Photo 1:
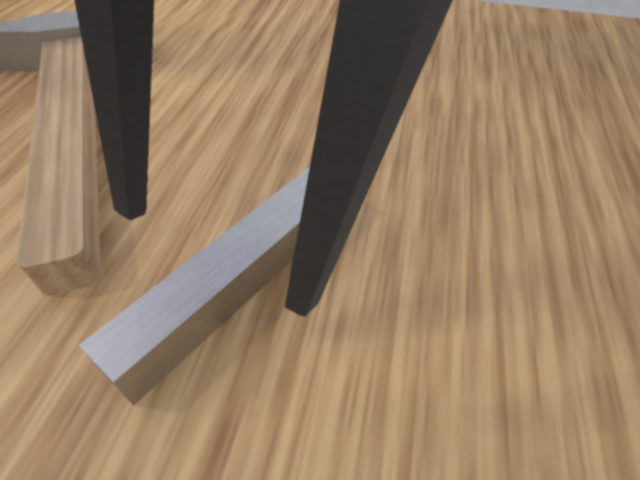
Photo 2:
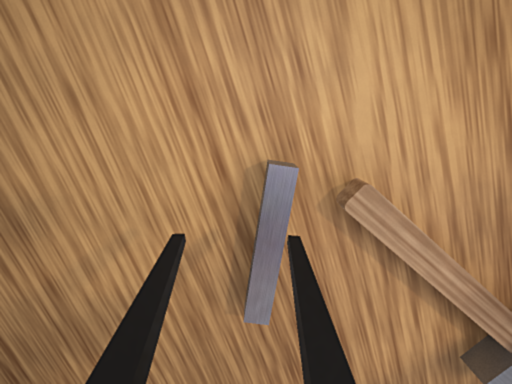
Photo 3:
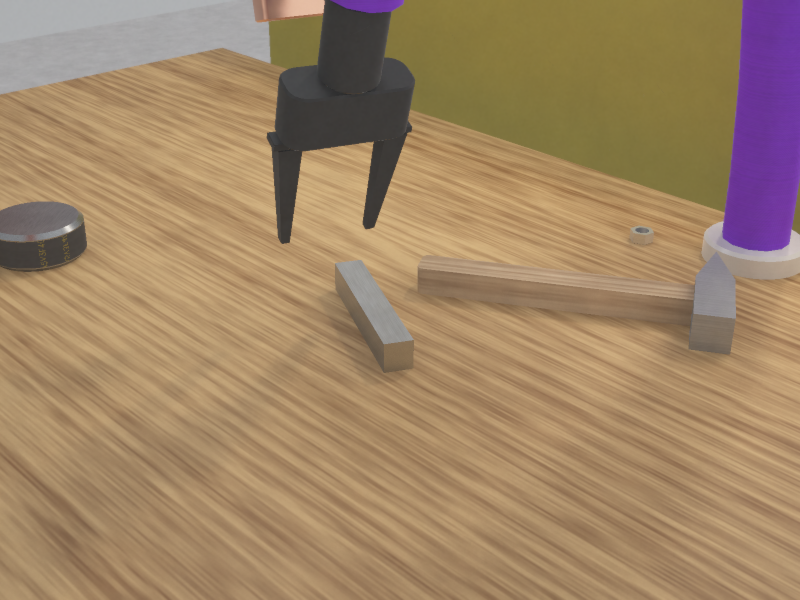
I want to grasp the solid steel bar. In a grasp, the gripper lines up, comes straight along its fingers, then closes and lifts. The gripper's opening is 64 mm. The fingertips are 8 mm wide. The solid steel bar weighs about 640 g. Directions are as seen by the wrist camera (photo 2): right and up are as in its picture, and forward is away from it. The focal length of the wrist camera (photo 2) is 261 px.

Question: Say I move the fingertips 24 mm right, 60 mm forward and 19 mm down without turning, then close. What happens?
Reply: It's held firmly, and lifts cleanly.

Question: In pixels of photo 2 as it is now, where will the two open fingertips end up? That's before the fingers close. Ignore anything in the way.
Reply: [232, 247] and [306, 248]

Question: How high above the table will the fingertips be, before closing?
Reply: 19 mm

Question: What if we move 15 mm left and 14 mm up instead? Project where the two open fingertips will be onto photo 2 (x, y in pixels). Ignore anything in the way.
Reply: [161, 215] and [264, 217]

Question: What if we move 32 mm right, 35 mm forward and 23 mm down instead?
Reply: [240, 259] and [323, 260]
